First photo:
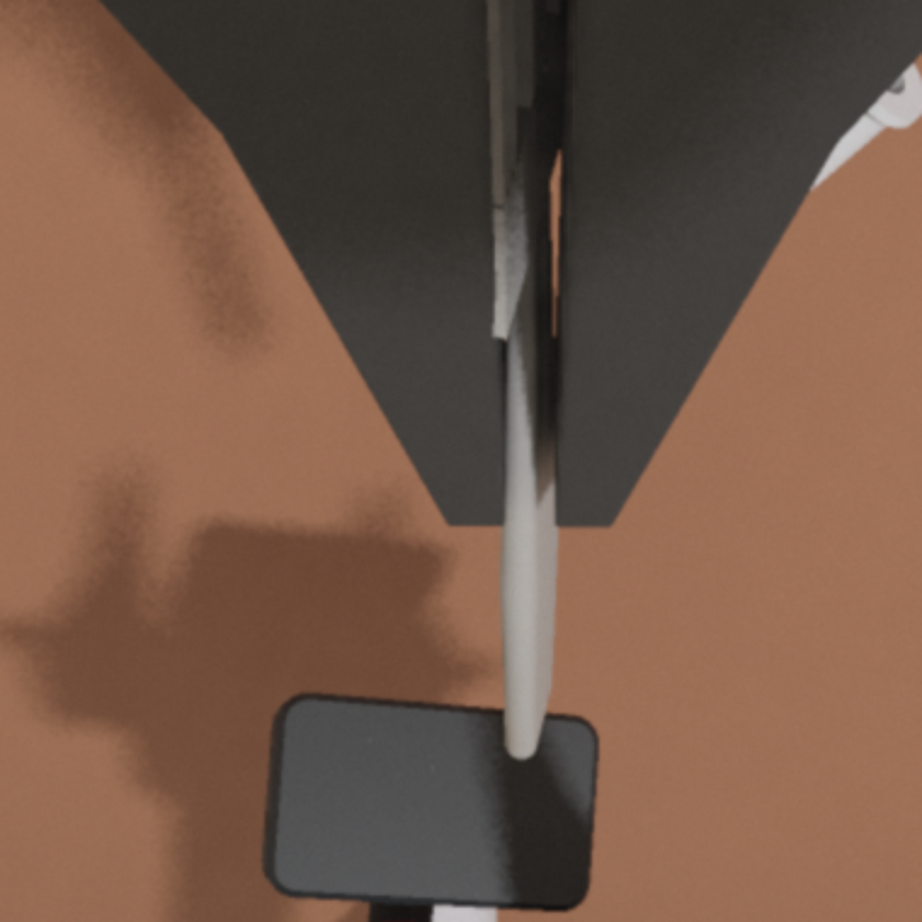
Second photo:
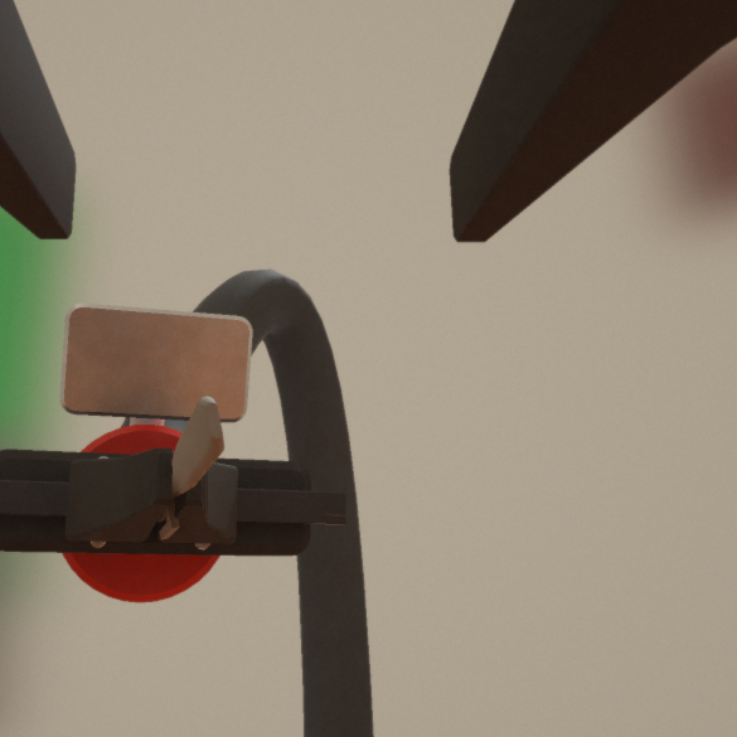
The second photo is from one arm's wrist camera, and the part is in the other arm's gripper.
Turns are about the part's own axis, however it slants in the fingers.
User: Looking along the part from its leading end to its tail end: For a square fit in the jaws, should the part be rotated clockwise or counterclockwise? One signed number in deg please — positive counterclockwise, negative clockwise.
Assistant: -13
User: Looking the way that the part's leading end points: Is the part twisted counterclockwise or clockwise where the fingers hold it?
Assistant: clockwise
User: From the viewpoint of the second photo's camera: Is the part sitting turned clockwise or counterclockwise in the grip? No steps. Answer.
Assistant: counterclockwise
